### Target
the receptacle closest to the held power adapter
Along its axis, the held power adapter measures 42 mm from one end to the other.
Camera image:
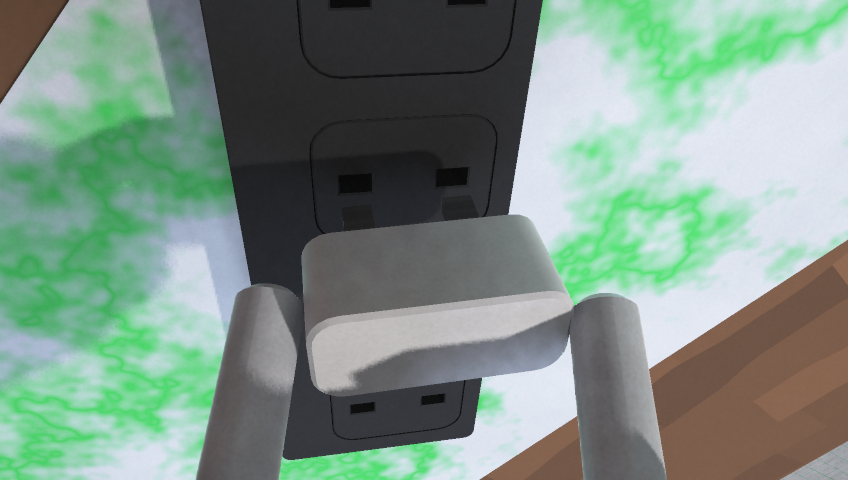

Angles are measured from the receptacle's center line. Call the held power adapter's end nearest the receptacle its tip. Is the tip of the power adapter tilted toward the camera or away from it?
away

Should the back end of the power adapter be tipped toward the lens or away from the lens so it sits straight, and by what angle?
Away from the lens, 2.2°

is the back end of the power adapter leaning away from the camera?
no

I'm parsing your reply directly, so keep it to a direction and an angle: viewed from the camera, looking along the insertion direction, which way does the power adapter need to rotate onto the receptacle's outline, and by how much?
clockwise 1.6°

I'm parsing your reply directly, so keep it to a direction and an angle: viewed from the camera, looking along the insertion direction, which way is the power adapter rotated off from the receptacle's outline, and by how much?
counterclockwise 1.6°

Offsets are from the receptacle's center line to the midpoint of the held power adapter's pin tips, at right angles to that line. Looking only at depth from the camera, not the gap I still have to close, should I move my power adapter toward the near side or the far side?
Toward the near side.

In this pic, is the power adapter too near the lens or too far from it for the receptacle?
Too far

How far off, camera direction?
2 mm too far from the camera.

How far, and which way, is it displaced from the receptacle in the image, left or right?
1 mm left

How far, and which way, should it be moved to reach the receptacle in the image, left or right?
1 mm right
